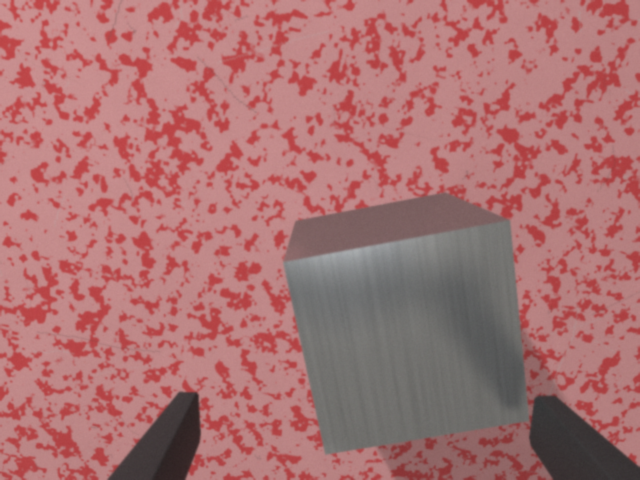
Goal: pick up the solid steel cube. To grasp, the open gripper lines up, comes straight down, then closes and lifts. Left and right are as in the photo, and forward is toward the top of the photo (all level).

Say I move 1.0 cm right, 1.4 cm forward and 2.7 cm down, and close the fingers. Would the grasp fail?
No

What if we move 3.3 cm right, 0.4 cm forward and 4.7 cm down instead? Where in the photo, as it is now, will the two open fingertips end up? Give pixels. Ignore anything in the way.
[348, 308] and [569, 310]

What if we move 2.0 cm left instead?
[101, 416] and [434, 419]
